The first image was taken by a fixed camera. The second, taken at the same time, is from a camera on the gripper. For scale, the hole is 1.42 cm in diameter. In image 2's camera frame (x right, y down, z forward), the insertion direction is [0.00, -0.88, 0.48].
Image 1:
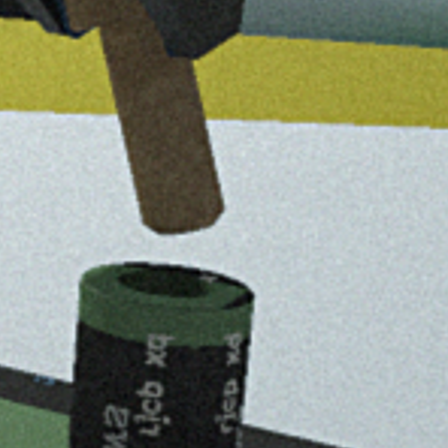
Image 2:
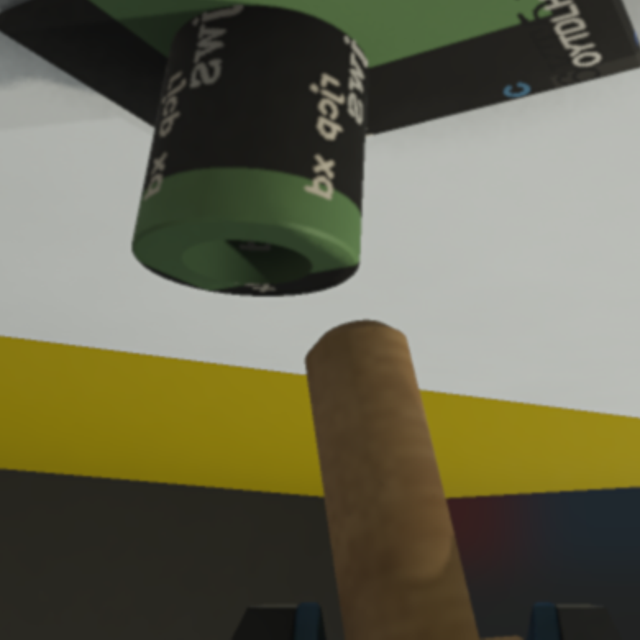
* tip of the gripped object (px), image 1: x=186, y=228
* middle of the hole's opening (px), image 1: x=166, y=283
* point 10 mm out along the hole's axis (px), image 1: x=171, y=218
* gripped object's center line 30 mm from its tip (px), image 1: x=145, y=44
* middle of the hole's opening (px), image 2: x=248, y=263
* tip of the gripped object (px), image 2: x=353, y=337
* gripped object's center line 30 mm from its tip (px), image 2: x=406, y=609
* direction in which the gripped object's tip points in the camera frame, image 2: [-0.23, -0.76, 0.61]
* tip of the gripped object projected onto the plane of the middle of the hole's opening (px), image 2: x=355, y=301
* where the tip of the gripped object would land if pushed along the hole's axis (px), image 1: x=183, y=256
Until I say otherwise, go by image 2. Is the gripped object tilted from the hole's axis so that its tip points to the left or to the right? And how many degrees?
left, 12 deg
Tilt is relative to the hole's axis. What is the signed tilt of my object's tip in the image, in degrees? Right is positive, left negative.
-12°
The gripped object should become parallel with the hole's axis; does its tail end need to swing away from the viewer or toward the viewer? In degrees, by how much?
away, 12 deg
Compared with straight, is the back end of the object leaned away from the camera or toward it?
Toward the camera
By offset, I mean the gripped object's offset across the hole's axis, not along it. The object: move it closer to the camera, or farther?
Closer
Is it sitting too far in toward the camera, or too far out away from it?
Too far out away from it
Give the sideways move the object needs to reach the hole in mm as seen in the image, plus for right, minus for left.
-13 mm
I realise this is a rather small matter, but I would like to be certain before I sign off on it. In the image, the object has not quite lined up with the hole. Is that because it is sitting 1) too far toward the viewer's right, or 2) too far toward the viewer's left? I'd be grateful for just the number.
1
